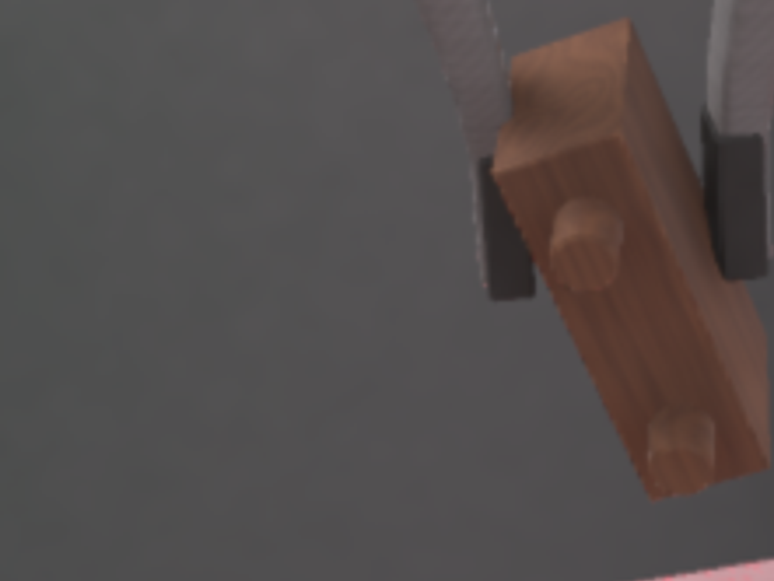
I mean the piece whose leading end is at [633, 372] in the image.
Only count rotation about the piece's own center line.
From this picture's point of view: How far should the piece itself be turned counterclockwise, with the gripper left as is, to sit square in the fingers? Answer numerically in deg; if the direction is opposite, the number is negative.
-19
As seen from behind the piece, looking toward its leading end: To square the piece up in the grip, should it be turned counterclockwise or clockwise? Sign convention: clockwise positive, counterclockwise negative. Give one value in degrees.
-19
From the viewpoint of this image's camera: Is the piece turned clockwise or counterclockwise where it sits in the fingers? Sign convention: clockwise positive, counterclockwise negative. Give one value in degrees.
-19
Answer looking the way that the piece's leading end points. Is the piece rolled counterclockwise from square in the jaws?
No
